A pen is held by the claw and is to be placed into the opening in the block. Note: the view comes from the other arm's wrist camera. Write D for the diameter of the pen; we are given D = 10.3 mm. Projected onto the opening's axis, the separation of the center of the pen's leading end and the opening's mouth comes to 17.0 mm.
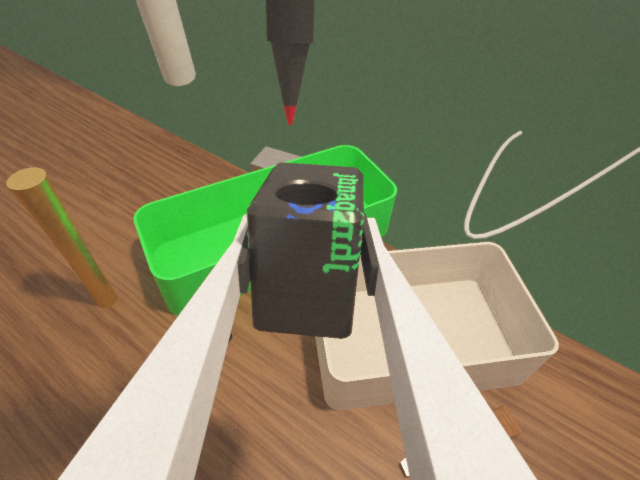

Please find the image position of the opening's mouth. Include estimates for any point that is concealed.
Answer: (306, 191)

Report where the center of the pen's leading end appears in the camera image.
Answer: (290, 124)

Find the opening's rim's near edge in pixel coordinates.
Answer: (307, 203)

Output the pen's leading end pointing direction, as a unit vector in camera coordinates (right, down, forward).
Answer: [-0.04, 0.88, 0.48]

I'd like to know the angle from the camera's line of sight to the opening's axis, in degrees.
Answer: 68 degrees

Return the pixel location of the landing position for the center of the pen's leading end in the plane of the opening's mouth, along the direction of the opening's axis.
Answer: (289, 190)

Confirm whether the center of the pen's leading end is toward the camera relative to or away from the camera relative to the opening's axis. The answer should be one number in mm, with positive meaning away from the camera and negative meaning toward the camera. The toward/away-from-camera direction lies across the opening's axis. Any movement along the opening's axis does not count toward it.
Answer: 1

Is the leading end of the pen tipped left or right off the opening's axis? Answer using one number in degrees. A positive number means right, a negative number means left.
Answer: 0
